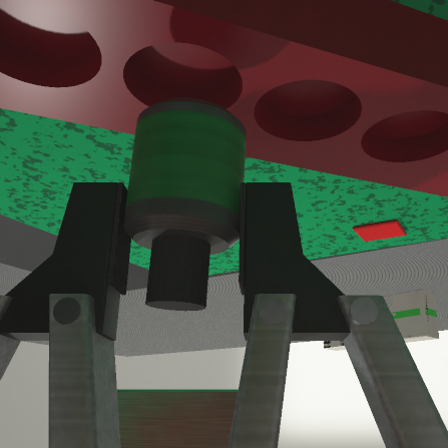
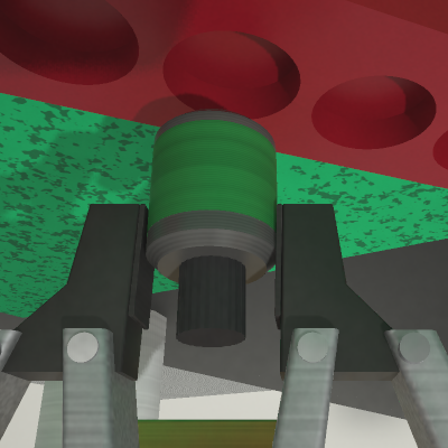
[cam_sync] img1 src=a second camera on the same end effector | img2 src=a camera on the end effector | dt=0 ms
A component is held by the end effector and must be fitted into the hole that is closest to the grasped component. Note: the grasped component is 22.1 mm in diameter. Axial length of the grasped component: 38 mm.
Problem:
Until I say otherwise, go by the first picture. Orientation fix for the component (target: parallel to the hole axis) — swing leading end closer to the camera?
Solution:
No

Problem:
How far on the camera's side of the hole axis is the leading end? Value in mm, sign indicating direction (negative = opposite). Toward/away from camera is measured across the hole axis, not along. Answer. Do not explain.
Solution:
3.1

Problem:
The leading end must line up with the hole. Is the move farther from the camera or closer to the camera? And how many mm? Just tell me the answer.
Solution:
3.1 mm farther

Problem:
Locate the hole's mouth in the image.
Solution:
(183, 83)

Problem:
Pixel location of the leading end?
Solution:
(193, 121)

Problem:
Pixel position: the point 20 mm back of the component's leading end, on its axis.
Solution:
(184, 214)

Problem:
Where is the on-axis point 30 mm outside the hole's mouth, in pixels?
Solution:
(175, 211)

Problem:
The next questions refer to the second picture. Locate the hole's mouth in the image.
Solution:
(232, 80)

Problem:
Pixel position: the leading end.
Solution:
(216, 140)

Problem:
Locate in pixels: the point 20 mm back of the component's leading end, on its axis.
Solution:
(213, 237)

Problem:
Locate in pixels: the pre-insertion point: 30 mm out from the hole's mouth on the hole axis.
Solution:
(224, 226)

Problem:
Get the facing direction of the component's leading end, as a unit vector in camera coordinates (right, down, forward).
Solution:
[-0.04, -0.92, 0.39]

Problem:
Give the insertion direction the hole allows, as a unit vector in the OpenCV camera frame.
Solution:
[0.00, -0.94, 0.34]

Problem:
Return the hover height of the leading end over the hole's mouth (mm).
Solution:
11.3

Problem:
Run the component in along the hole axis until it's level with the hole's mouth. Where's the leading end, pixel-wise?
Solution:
(219, 89)

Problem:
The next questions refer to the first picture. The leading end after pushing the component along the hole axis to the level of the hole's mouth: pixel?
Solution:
(195, 75)

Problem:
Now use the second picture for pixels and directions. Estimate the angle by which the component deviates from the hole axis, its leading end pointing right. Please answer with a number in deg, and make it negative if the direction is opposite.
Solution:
-1.8
